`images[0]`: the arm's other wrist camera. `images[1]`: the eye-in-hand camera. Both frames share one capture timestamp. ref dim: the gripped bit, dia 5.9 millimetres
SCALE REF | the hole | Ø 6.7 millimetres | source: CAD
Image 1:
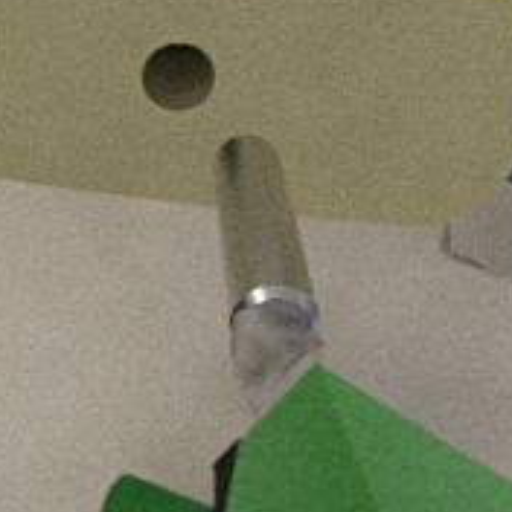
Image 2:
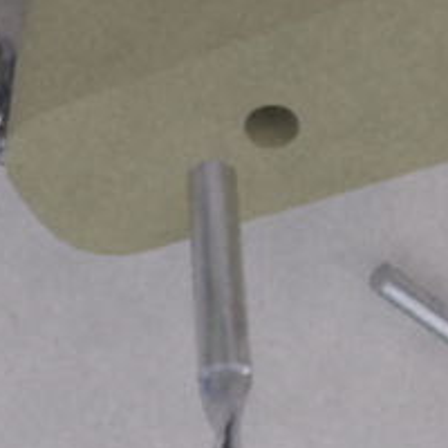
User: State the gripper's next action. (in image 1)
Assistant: Tilt the gripped bit's tail end 4° to the far side, pivoting on its leading end. Move the gripped bit 4.4 mm left and 5.6 mm to the near side. Then guide it straight in.
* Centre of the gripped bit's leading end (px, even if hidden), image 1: (246, 164)
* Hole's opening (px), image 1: (178, 77)
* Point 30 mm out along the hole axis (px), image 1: (201, 242)
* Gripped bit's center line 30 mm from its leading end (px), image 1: (278, 344)
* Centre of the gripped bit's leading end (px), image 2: (211, 174)
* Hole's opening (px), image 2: (271, 127)
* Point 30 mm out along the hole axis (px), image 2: (272, 330)
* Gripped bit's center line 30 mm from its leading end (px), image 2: (226, 396)
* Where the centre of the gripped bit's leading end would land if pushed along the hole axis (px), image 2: (212, 119)
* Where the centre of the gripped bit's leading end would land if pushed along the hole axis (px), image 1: (236, 123)

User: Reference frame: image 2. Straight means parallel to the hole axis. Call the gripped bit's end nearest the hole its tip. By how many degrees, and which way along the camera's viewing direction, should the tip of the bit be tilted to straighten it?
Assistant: 2° away from the camera

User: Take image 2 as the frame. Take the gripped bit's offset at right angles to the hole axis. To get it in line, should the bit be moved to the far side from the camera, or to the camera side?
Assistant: To the far side from the camera, 1.1 mm.

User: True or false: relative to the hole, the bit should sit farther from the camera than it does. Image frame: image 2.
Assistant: True
